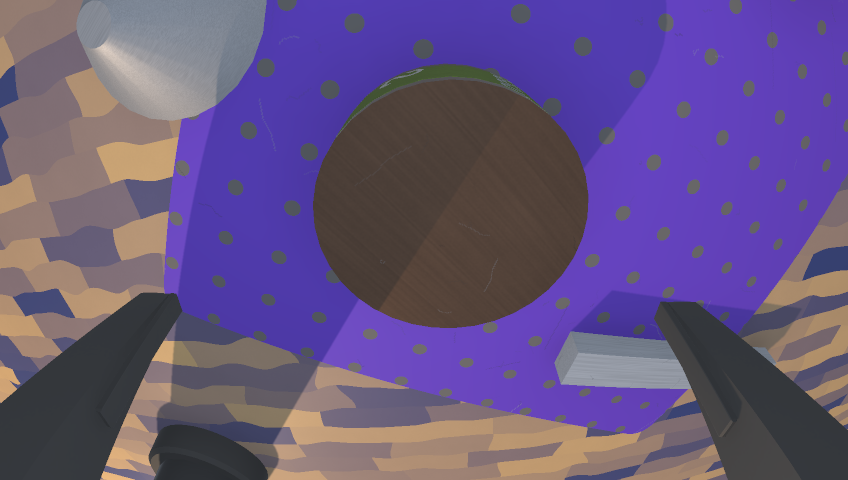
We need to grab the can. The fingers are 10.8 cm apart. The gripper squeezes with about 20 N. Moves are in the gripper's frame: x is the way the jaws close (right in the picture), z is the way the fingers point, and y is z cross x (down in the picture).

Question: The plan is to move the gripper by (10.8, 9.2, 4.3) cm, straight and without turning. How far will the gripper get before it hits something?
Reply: All the way

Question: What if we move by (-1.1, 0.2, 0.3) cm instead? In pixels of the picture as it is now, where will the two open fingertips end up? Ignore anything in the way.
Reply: (151, 299) and (608, 312)

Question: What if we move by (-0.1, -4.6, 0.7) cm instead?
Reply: (143, 91) and (691, 99)

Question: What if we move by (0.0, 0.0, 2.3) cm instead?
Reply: (217, 248) and (620, 255)

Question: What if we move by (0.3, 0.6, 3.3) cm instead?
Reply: (243, 248) and (613, 254)

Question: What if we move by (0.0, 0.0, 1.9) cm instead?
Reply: (211, 256) and (626, 263)

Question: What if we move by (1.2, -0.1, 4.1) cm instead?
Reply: (277, 216) and (635, 223)

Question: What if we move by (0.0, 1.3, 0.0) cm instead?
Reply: (195, 343) and (639, 350)

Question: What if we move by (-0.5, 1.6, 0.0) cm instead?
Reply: (183, 350) and (619, 360)
